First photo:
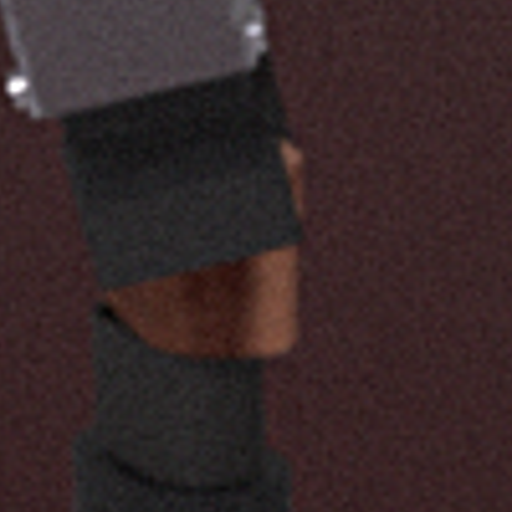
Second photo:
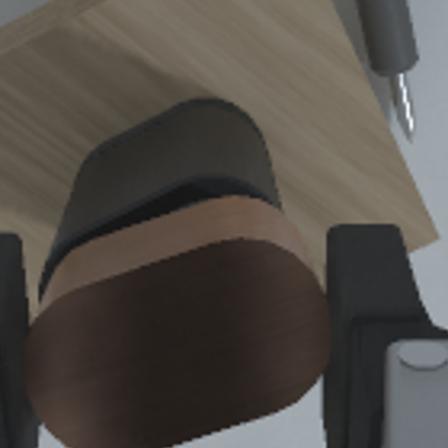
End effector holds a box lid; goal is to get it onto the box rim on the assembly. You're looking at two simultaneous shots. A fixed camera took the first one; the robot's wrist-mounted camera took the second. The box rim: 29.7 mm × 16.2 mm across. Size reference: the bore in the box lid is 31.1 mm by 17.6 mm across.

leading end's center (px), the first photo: (202, 321)
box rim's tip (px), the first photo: (175, 322)
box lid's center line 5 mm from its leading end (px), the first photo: (203, 284)
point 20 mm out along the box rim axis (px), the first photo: (170, 174)
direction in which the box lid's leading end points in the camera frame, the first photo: [-0.07, 0.93, 0.36]
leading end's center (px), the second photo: (179, 294)
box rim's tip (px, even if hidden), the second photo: (163, 320)
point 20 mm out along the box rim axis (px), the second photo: (159, 376)
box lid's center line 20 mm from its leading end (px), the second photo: (178, 340)
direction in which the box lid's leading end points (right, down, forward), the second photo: [-0.07, -0.31, 0.95]
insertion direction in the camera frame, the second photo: [-0.07, -0.36, 0.93]
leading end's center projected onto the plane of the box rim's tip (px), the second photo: (180, 293)
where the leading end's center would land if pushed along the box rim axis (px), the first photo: (202, 326)

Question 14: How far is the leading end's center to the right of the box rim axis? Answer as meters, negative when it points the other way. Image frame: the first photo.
0.004

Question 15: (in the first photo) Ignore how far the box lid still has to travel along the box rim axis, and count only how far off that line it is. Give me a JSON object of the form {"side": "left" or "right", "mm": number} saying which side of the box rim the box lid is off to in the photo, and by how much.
{"side": "right", "mm": 4}

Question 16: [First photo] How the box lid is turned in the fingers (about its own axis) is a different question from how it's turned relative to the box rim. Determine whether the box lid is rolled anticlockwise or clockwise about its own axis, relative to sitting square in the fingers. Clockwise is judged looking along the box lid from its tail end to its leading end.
anticlockwise

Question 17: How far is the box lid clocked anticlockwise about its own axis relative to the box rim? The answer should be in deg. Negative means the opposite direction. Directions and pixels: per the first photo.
-8

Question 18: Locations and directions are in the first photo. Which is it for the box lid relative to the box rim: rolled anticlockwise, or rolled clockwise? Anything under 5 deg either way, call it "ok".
clockwise

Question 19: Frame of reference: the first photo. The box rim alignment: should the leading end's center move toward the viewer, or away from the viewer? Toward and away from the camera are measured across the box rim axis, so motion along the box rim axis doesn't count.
away

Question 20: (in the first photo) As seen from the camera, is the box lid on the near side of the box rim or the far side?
near

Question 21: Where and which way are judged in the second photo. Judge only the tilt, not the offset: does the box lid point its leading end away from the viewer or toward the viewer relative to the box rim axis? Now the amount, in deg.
away, 3 deg

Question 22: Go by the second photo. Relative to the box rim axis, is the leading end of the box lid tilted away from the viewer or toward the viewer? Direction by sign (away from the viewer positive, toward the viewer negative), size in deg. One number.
3
